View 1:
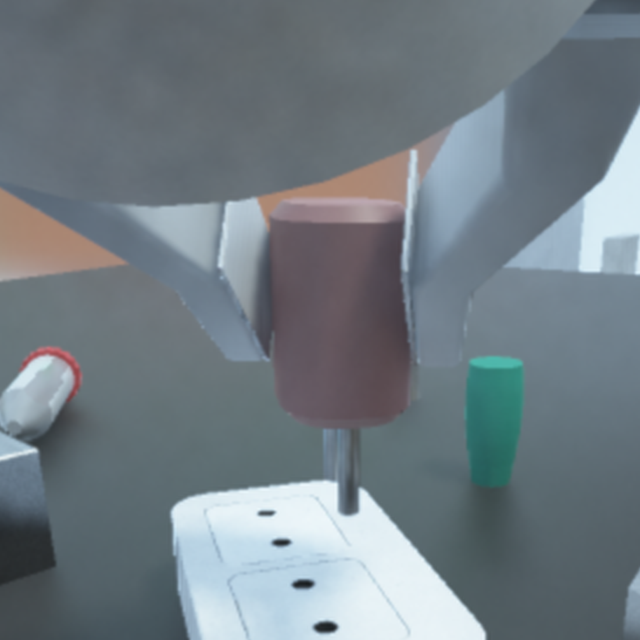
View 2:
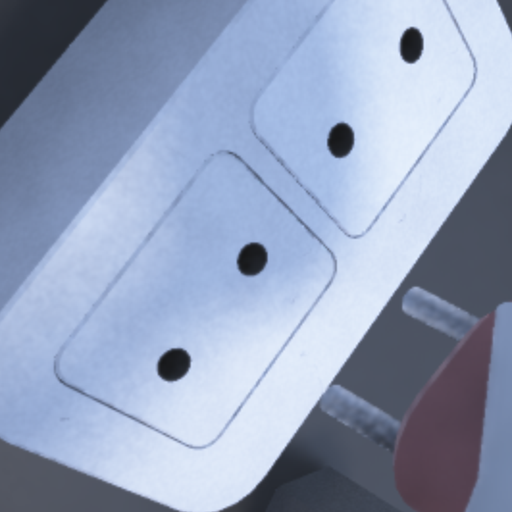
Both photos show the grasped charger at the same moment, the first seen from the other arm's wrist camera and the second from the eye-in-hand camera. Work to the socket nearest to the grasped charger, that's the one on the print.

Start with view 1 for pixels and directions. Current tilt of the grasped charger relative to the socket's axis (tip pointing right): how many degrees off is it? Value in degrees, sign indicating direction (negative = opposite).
-1

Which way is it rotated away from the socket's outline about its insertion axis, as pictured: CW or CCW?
CW

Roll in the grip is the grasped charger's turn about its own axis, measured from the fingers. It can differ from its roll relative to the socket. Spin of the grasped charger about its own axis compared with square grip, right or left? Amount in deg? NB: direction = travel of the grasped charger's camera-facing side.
Right, 18 degrees

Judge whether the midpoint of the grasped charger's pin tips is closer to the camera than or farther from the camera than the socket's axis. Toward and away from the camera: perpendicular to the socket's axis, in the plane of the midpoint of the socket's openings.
Farther

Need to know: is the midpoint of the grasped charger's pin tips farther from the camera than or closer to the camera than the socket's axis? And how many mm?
Farther, 9.6 mm

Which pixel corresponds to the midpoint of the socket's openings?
(314, 604)

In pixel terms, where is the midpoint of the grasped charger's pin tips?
(340, 495)

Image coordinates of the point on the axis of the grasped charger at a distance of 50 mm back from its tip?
(340, 243)

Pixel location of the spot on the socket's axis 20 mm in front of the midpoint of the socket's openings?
(310, 514)

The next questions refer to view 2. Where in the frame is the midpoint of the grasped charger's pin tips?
(370, 347)

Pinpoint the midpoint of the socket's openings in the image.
(213, 311)

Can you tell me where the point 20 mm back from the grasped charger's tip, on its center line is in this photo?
(474, 405)

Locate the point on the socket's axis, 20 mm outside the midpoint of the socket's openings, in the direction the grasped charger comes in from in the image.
(308, 366)

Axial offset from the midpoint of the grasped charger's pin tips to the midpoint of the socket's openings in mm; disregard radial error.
20.0 mm

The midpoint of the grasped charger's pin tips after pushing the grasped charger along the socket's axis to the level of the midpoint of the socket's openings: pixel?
(279, 297)

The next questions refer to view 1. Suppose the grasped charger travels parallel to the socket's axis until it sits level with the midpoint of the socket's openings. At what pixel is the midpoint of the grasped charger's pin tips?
(342, 582)

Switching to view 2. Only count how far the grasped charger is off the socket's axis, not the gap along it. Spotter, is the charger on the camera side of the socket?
No
